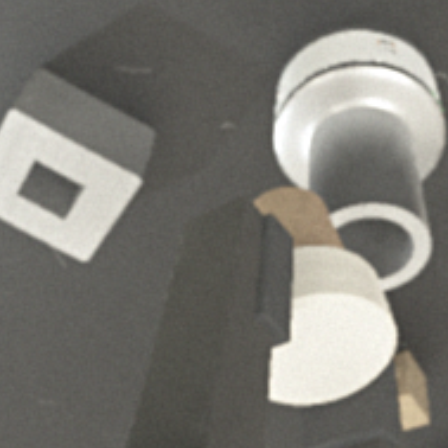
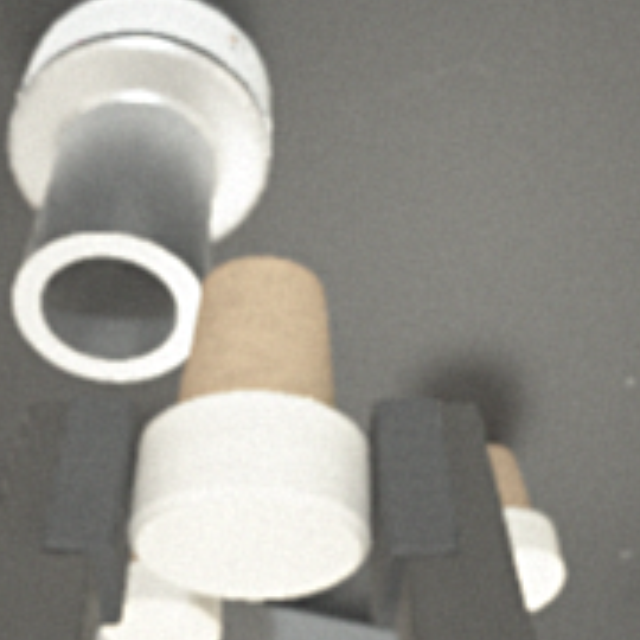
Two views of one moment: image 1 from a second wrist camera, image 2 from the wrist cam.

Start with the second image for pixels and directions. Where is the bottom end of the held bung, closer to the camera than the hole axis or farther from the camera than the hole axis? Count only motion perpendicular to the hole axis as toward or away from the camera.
Closer

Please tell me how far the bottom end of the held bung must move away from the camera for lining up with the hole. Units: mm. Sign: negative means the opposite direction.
8

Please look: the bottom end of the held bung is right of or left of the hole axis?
Right

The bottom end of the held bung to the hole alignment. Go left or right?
Left

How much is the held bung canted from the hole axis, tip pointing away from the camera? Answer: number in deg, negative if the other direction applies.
-10.5

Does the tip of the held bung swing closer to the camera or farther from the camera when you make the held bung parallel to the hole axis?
Farther

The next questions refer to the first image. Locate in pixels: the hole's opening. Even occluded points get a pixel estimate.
(368, 250)

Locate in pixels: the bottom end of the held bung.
(286, 220)

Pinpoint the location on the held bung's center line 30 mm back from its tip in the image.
(312, 337)

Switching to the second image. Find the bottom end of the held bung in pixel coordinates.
(261, 299)

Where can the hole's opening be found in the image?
(109, 310)

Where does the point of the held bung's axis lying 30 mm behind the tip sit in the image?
(250, 517)

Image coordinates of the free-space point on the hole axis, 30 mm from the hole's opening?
(76, 485)

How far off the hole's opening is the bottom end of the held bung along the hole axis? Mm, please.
5 mm

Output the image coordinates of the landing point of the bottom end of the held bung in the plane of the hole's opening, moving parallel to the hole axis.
(261, 272)

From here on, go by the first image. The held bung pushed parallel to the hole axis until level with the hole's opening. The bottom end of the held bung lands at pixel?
(287, 201)
